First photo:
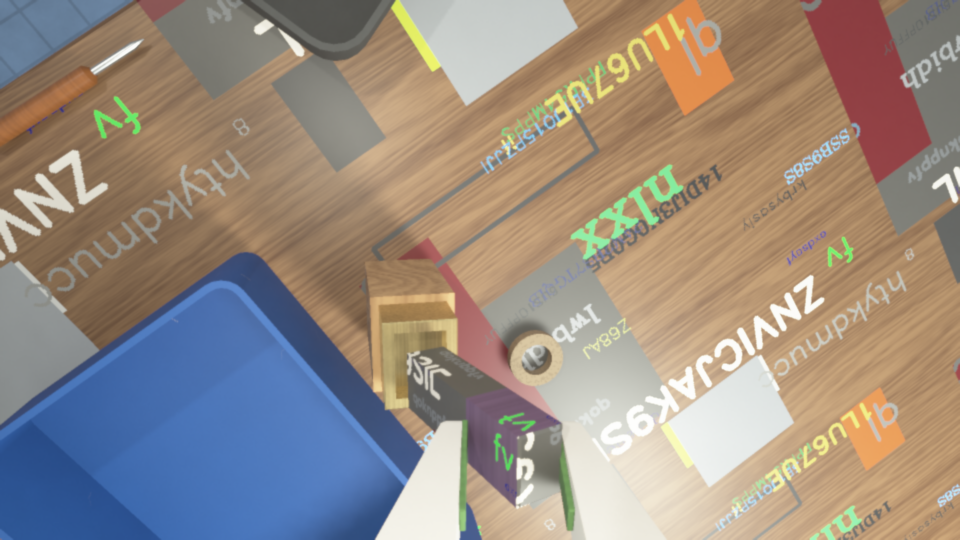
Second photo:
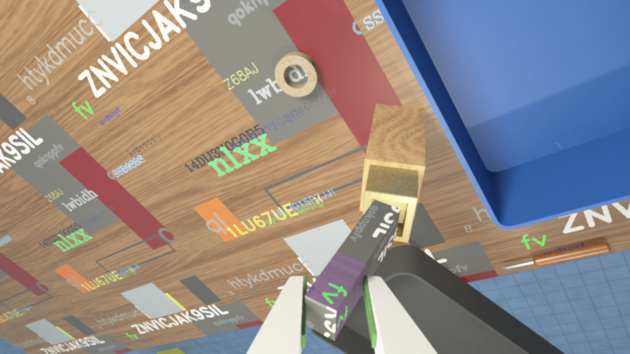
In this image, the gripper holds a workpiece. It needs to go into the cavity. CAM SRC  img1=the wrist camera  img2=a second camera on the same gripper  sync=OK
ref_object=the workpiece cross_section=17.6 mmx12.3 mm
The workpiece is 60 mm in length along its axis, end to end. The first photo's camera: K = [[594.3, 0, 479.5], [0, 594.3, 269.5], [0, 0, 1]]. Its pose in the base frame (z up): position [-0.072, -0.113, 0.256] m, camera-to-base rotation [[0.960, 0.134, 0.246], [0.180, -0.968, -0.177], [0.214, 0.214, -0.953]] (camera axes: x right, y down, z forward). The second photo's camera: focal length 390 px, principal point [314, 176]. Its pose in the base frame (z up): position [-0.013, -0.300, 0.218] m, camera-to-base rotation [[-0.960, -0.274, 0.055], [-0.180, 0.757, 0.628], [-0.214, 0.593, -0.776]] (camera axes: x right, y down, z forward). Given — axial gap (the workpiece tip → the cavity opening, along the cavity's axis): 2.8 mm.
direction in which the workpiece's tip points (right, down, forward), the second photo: [0.51, -0.52, 0.68]
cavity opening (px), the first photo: [421, 364]
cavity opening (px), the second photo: [387, 218]
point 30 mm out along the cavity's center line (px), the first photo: [434, 406]
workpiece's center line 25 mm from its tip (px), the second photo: [362, 253]
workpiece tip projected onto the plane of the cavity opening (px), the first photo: [424, 372]
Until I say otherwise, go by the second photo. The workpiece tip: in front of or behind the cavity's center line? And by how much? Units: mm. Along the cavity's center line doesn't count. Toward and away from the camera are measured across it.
in front, 2.7 mm
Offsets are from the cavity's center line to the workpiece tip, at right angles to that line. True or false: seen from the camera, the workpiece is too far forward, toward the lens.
True
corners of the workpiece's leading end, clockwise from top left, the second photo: [376, 200], [399, 208], [395, 235], [372, 226]
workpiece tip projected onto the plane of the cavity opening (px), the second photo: [386, 213]
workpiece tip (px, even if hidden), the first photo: [425, 376]
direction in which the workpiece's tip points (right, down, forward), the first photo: [-0.51, -0.19, 0.84]
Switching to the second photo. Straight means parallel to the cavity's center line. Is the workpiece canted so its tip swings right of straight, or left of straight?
Right
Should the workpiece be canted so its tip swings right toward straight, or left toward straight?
Left
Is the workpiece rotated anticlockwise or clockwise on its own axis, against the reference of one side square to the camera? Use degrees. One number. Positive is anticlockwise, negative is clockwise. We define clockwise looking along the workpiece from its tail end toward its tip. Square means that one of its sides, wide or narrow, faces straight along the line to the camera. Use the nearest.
18
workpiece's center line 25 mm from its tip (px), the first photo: [464, 407]
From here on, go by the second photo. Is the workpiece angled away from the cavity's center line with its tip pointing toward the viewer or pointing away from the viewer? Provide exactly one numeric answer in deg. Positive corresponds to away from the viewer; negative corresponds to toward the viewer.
1
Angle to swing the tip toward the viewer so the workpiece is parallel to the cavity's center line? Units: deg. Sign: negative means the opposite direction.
1
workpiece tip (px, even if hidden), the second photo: [385, 217]
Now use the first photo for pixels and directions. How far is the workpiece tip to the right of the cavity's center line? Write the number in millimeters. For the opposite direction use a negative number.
0.1
